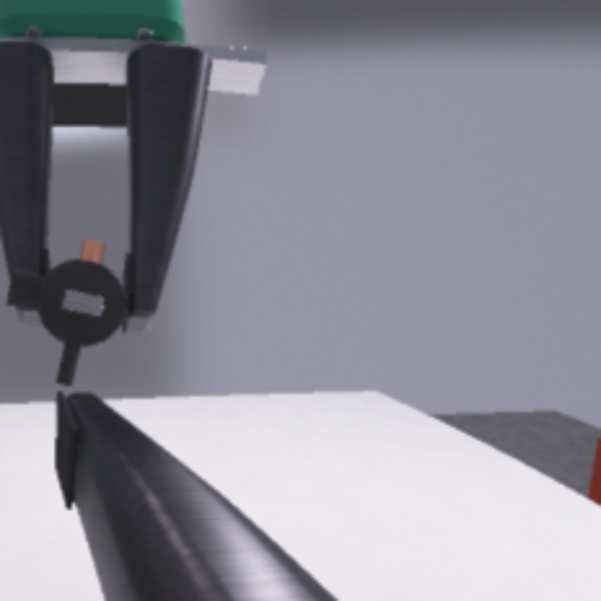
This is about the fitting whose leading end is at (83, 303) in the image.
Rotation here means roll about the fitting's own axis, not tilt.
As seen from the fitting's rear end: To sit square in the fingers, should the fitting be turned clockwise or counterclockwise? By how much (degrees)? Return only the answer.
clockwise, 10°
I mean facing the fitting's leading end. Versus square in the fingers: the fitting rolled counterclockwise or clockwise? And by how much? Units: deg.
clockwise, 10°
